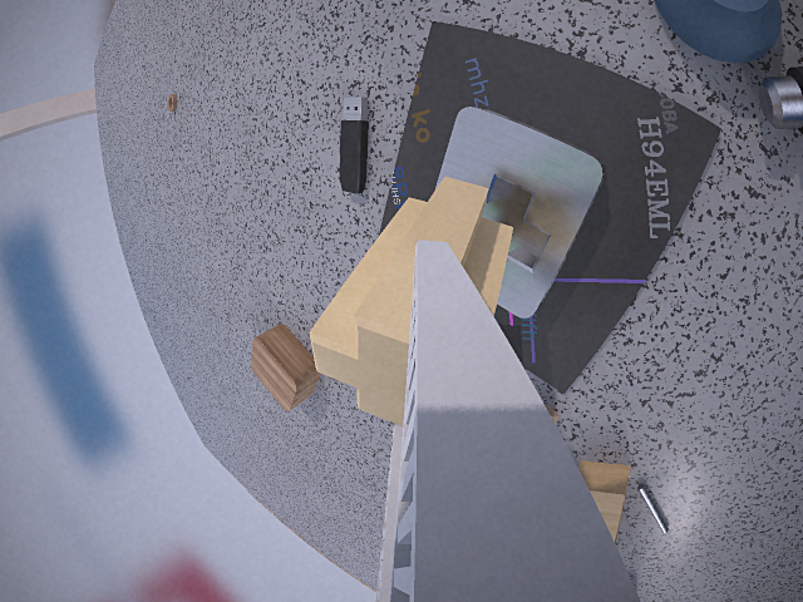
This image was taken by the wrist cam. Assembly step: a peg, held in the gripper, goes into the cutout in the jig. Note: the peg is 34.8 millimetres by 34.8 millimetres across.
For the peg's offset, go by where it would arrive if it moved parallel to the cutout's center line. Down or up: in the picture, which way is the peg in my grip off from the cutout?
up
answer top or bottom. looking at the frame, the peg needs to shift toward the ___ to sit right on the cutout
bottom
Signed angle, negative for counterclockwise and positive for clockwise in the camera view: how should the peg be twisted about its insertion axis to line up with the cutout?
3°
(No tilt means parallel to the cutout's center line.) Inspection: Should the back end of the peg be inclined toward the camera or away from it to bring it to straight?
The back end should be inclined 3° away from the camera.
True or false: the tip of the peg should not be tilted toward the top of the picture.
True
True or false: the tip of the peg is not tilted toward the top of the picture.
False
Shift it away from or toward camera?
Toward
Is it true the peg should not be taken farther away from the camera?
Yes
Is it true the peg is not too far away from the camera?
No
